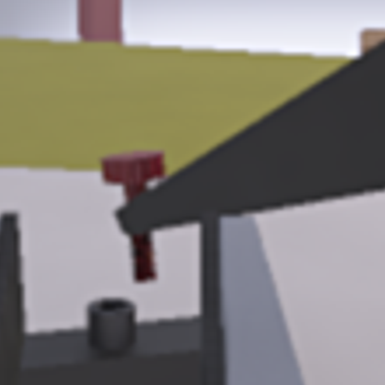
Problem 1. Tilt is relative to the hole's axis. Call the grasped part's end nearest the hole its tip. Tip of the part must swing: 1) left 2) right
1
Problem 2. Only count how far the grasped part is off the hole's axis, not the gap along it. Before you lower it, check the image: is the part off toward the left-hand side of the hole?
No
